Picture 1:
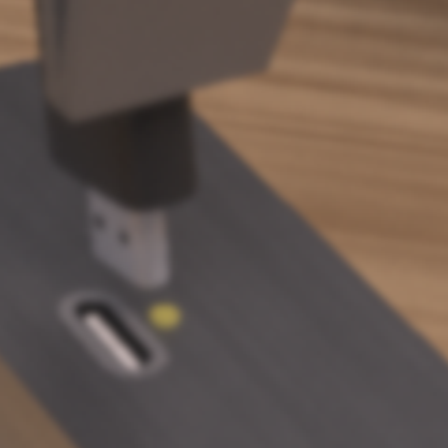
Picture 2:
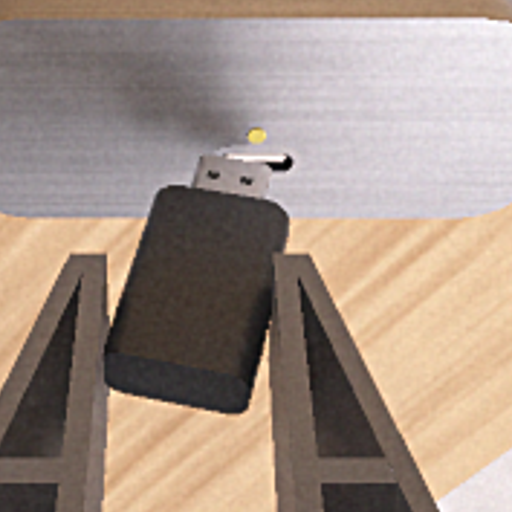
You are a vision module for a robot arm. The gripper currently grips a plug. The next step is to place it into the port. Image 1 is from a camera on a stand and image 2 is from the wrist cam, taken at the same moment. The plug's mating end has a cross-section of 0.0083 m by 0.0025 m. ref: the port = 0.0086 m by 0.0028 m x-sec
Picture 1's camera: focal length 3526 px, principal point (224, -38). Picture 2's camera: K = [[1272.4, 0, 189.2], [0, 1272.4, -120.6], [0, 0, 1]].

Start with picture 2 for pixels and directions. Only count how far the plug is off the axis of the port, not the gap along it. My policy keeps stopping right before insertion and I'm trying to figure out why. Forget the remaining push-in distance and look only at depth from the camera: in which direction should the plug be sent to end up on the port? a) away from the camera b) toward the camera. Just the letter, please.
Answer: a
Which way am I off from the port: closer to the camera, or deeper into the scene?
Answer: Closer to the camera.
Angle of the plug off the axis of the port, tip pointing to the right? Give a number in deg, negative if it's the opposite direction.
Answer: 13
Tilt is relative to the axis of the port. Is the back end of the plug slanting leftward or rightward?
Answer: It slants leftward.
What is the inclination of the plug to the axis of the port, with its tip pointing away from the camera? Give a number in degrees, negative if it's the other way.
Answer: -1
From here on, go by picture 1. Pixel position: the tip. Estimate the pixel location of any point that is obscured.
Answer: (131, 267)
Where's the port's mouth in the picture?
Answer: (112, 333)
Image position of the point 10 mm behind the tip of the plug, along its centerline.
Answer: (119, 138)
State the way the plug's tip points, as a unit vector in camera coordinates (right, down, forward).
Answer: [0.07, 0.94, 0.33]
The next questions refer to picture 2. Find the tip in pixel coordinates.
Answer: (235, 165)
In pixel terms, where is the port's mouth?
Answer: (255, 162)
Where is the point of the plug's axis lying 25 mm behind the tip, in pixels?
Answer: (183, 348)
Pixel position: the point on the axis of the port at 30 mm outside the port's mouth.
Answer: (270, 382)
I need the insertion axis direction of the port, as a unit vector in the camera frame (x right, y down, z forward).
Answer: [0.00, -0.49, 0.87]
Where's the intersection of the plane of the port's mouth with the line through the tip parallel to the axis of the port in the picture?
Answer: (234, 145)
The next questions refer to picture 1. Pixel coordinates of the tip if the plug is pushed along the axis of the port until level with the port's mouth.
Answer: (128, 305)
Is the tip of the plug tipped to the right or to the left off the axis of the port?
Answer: right
